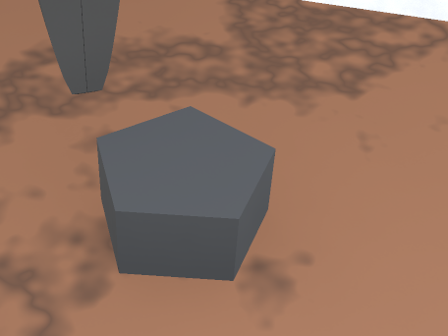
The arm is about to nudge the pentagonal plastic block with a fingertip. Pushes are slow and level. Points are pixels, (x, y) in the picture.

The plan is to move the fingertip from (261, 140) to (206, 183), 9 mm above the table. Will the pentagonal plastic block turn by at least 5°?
No
